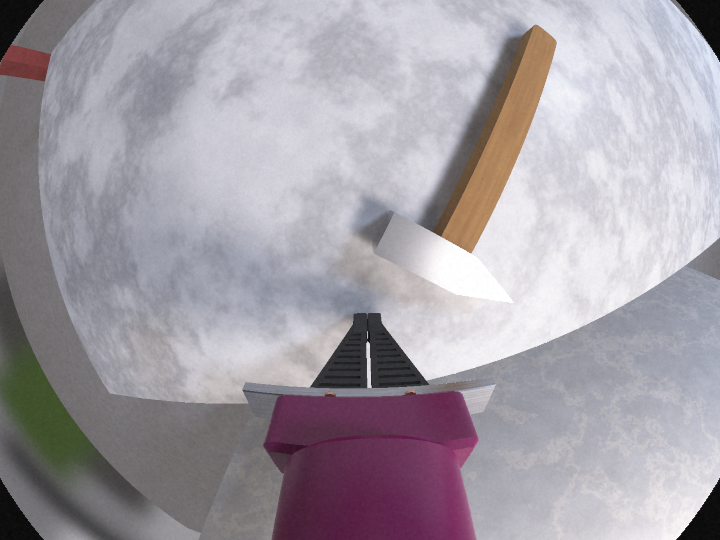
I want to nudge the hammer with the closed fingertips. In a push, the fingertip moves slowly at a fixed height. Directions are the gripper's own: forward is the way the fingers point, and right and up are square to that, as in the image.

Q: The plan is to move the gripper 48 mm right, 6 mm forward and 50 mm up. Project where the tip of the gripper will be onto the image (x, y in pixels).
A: [440, 244]

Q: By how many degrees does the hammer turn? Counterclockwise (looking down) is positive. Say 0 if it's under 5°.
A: 0

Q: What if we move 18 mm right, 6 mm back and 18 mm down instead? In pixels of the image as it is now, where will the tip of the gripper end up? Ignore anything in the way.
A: [393, 344]

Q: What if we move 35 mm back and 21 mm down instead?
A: [368, 377]
